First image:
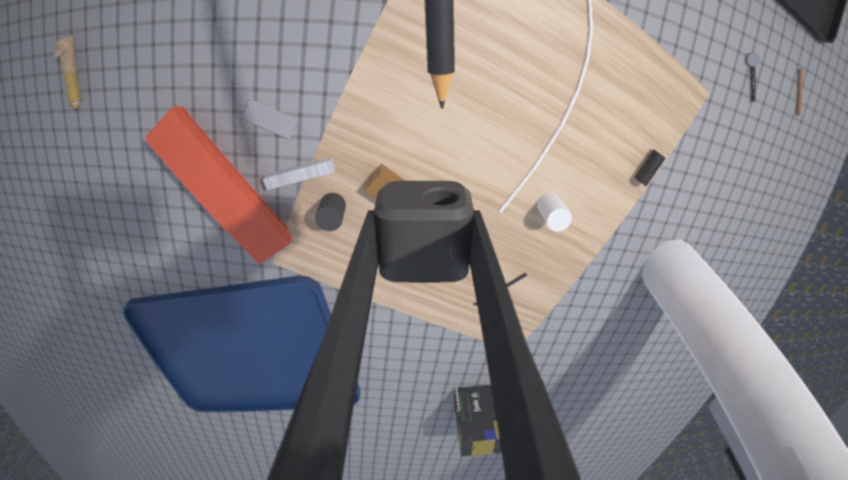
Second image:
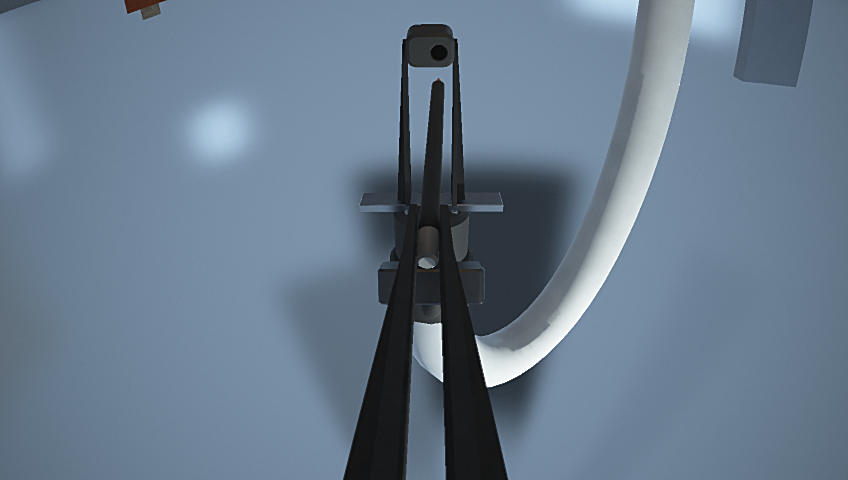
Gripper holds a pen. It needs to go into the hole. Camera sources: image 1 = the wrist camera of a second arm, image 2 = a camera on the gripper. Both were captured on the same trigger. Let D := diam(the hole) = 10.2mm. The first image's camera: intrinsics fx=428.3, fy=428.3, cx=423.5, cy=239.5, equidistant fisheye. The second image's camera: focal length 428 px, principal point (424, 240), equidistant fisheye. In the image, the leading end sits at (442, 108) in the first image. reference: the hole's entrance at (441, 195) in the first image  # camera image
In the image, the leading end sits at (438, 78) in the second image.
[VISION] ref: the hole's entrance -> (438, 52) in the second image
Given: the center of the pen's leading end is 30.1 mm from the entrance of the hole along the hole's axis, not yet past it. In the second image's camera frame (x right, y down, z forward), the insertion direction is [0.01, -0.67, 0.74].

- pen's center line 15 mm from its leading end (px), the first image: (440, 54)
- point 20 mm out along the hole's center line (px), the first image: (442, 135)
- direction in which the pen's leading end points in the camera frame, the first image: [0.04, 0.79, 0.62]
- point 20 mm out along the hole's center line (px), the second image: (439, 62)
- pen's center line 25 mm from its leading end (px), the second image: (437, 97)
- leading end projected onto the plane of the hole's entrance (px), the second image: (437, 62)
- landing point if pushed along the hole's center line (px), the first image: (440, 206)

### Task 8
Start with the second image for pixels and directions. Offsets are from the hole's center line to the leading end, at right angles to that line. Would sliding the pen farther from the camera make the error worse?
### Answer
Yes

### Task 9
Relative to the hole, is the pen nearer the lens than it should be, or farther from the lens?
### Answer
Farther

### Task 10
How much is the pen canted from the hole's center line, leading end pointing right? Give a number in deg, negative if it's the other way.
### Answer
3

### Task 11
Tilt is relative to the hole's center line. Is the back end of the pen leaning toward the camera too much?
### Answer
No

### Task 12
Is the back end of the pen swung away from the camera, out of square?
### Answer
Yes
